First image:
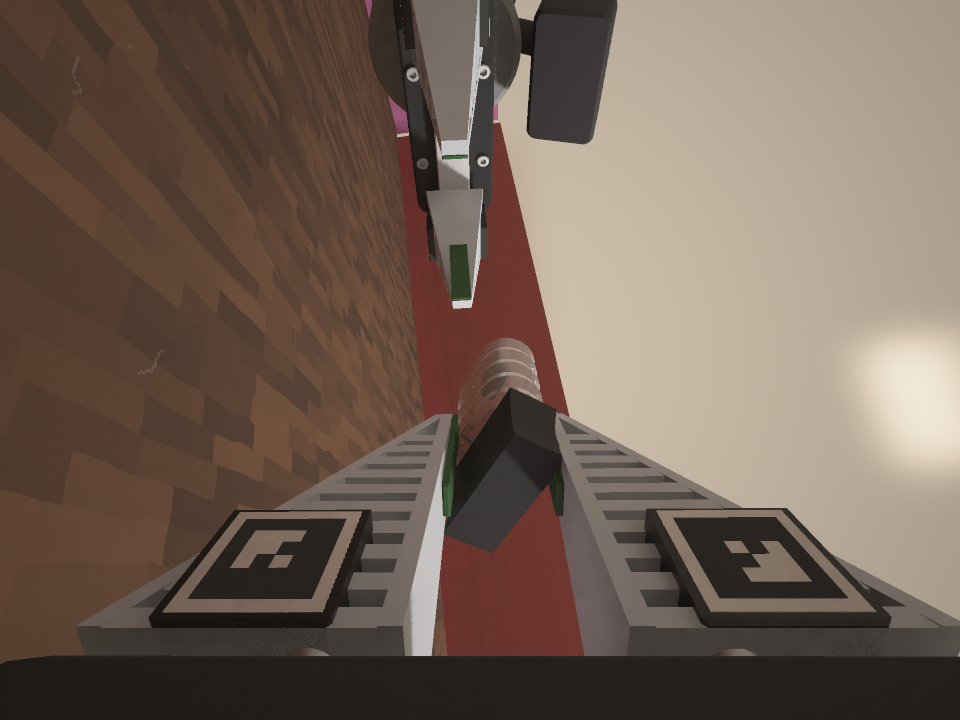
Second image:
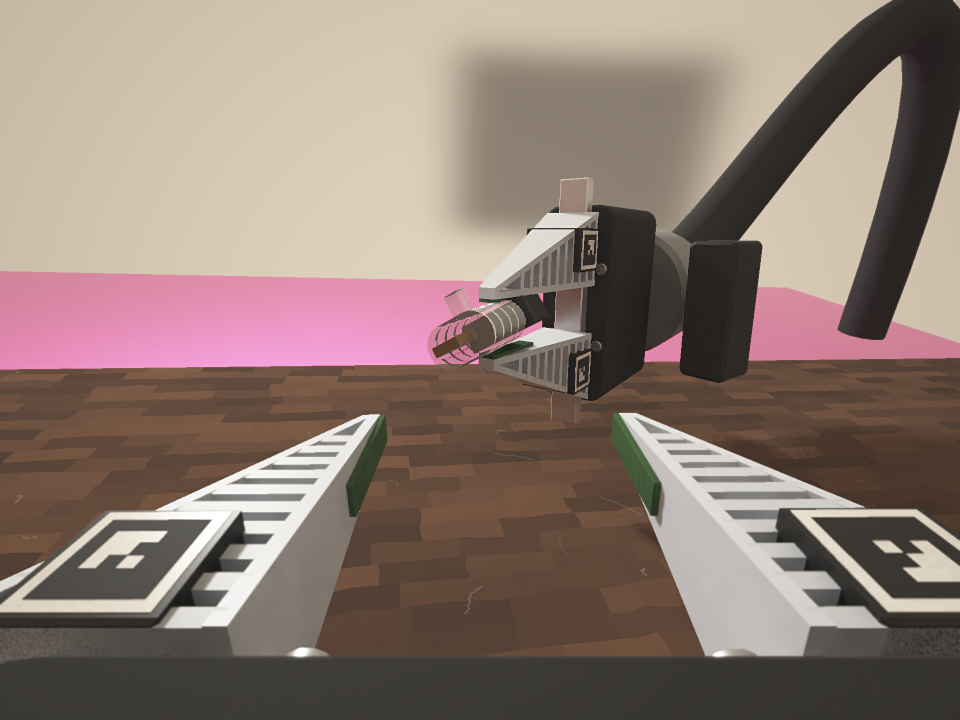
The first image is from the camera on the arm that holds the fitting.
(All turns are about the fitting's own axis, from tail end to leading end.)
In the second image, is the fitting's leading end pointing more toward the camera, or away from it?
Toward
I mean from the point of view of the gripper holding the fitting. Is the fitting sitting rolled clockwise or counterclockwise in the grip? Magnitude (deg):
Clockwise, 29.6 degrees
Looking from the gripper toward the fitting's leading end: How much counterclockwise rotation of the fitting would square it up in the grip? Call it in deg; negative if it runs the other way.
29.6
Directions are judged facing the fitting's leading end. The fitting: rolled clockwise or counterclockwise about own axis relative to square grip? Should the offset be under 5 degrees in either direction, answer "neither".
Counterclockwise
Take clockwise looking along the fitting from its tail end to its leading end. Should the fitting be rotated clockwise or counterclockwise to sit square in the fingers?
Counterclockwise
